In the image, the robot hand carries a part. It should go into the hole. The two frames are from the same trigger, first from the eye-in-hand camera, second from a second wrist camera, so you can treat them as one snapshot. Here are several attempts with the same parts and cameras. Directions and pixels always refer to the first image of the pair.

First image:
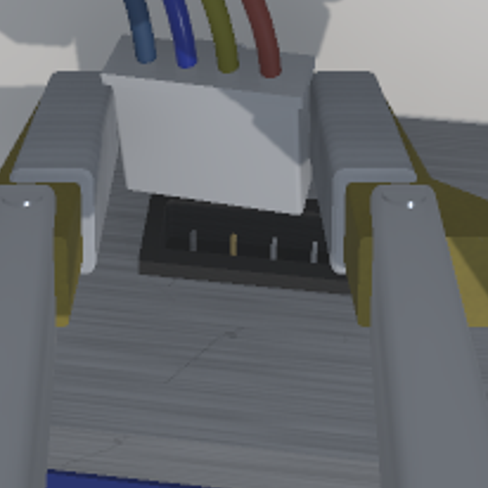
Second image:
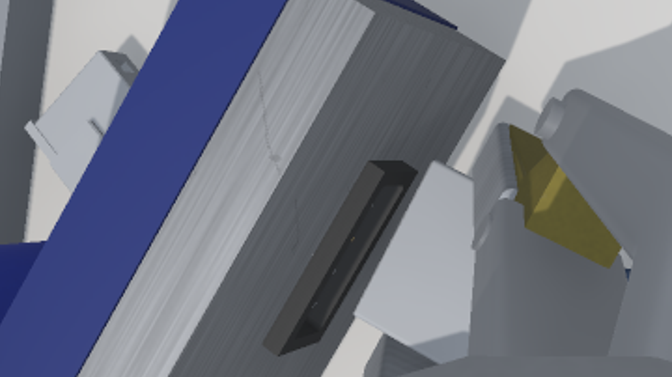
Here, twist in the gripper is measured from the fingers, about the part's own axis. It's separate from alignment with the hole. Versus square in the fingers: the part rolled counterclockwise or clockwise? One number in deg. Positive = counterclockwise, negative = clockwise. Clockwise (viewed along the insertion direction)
-15
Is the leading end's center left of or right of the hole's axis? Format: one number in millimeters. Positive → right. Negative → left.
-5.5
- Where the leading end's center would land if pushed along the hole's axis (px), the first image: (218, 195)
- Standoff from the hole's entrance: 3.0 mm

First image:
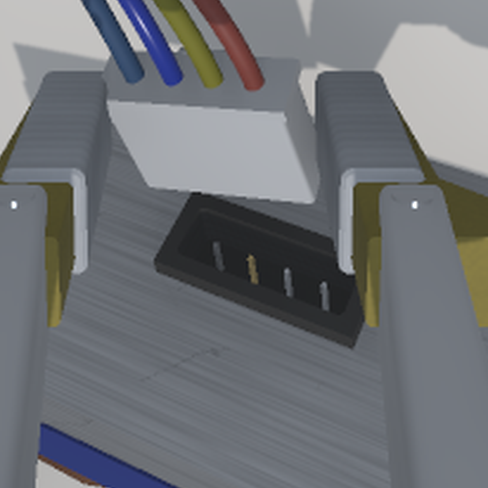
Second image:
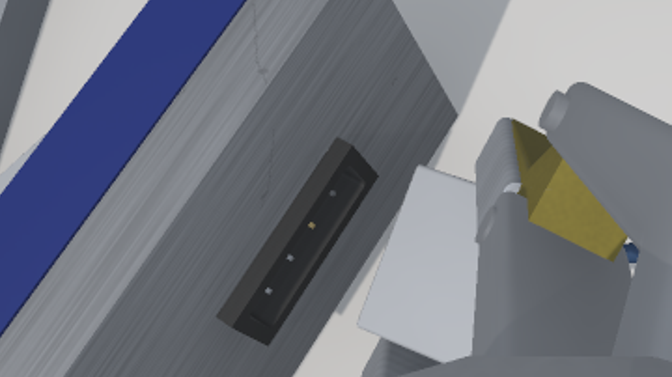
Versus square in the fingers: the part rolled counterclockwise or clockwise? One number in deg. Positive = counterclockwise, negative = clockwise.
-16
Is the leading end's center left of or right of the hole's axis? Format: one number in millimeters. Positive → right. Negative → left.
-2.8
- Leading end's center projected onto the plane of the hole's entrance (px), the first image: (241, 209)
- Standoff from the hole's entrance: 10.0 mm

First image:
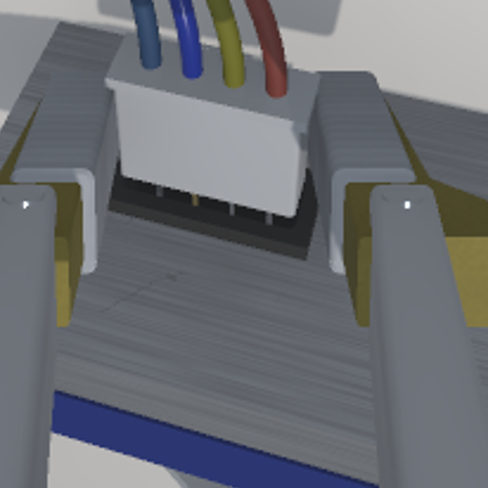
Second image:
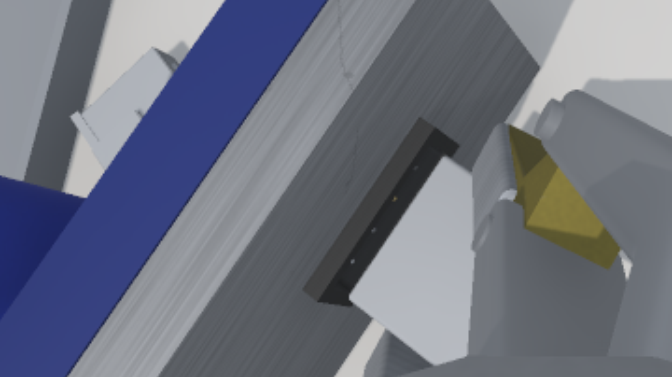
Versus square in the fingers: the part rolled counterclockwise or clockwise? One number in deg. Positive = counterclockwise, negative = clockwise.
-16
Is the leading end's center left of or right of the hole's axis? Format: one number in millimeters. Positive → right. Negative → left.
0.0
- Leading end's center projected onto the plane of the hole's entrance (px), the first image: (213, 185)
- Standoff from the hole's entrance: 2.7 mm

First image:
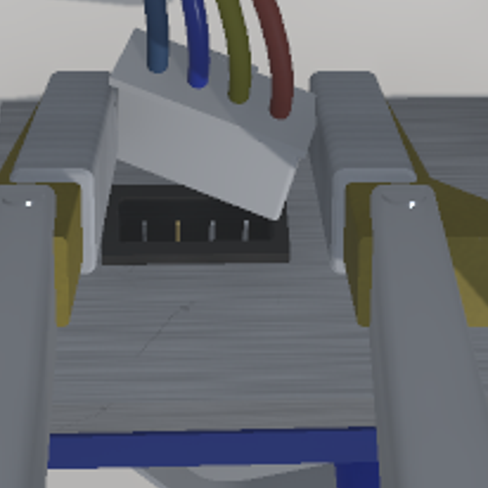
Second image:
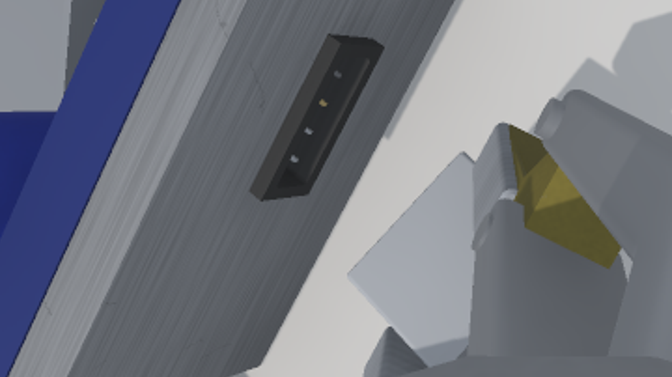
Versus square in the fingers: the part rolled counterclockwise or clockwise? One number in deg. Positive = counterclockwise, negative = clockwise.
-20
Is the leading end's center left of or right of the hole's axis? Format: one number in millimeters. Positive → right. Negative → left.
0.8
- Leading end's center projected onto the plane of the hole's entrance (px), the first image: (199, 258)
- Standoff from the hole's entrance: 27.7 mm

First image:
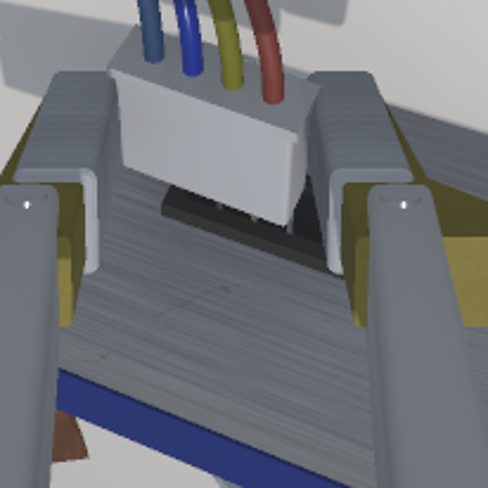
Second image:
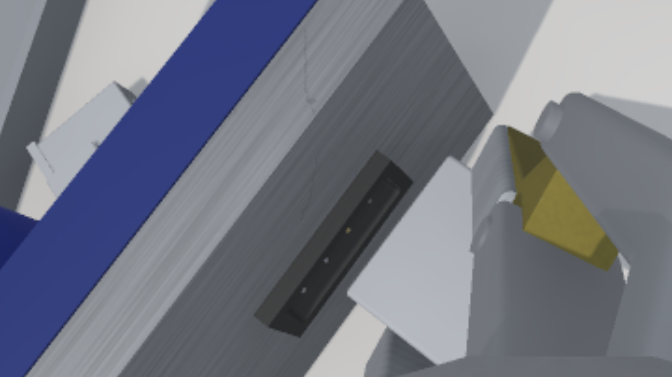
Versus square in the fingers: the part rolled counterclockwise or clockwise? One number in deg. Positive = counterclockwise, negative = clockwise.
-24
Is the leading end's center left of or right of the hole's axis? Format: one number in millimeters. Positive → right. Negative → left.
-9.4
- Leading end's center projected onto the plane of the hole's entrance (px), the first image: (212, 204)
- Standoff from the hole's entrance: 7.7 mm

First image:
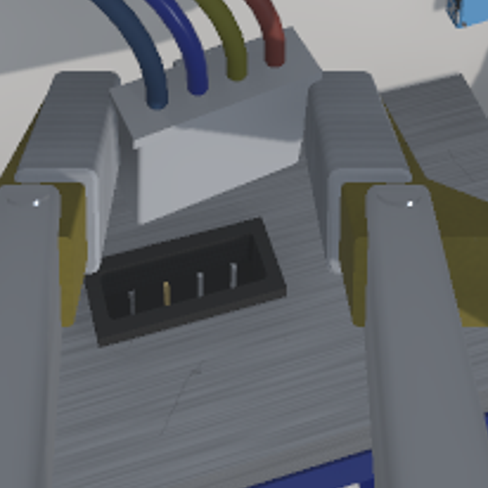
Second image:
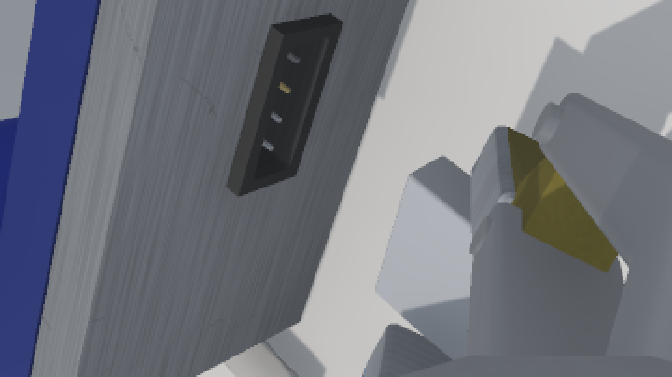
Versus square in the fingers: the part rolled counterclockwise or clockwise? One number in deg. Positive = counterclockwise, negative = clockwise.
26
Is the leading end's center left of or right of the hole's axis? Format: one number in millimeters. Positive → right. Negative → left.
3.9
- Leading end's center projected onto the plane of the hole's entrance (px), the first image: (206, 263)
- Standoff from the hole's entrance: 28.6 mm
